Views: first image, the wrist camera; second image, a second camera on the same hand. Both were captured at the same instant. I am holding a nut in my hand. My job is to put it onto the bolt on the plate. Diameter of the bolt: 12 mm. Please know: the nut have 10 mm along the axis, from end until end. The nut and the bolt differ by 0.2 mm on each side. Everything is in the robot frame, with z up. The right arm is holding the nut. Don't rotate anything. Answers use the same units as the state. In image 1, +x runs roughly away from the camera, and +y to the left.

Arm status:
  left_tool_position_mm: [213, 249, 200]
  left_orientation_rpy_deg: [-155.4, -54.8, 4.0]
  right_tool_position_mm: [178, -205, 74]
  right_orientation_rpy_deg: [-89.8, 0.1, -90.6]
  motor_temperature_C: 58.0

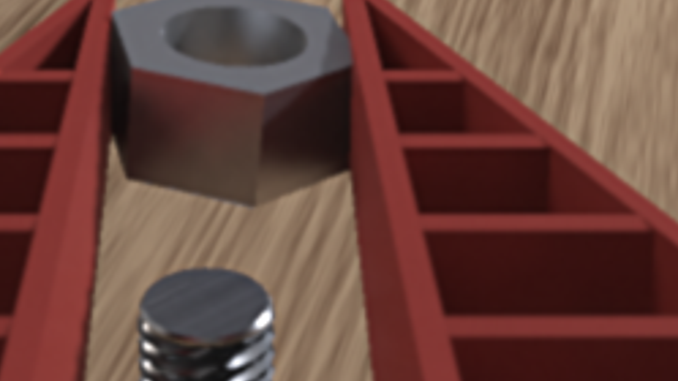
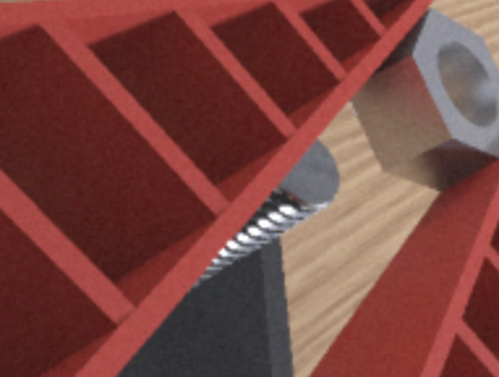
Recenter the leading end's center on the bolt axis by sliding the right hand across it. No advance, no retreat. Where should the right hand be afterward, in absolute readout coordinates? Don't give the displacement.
[175, -203, 74]
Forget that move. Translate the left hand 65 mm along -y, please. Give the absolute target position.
[213, 184, 200]
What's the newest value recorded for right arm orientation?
[-89.8, 0.1, -90.6]
